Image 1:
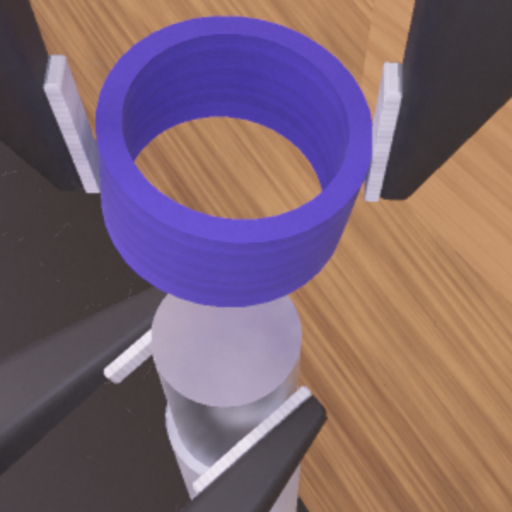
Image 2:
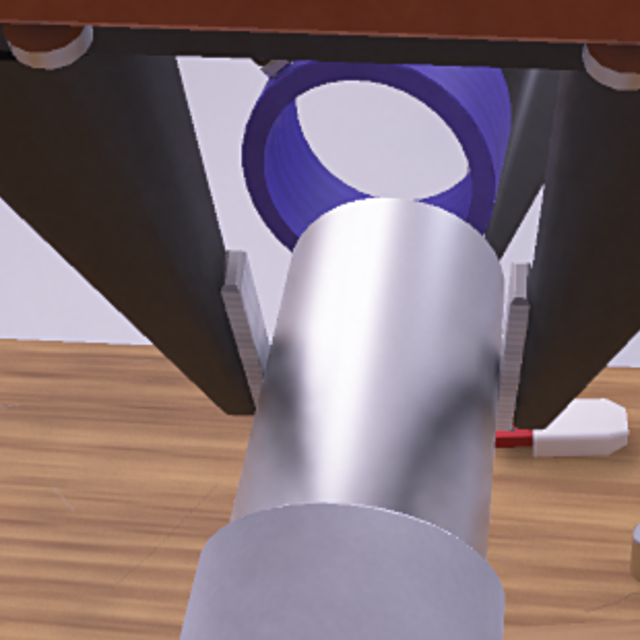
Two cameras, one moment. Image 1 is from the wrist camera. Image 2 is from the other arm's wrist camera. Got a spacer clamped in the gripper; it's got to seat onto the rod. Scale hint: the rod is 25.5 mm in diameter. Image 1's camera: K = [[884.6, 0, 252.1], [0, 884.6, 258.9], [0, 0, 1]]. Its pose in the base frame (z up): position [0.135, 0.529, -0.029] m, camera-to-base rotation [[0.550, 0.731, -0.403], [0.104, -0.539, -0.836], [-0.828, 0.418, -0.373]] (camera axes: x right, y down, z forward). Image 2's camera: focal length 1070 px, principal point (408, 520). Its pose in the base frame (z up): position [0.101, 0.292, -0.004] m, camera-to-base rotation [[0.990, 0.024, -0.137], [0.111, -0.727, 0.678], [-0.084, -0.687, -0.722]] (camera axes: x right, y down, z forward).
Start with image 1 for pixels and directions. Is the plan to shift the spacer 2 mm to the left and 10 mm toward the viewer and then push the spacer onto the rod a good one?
Not yet. Tilt the spacer's rear end 7° to the left, pivoting on its leading end. Then make that move, and push it straight on.
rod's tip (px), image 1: (226, 334)
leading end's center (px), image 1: (225, 197)
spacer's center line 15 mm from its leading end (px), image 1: (234, 137)
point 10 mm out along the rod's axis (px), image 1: (223, 309)
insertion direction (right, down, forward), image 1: [0.02, 0.47, 0.88]
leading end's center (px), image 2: (366, 182)
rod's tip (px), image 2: (396, 286)
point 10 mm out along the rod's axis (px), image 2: (405, 229)
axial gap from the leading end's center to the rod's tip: 27 mm
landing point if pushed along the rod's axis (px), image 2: (340, 324)
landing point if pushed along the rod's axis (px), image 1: (232, 281)
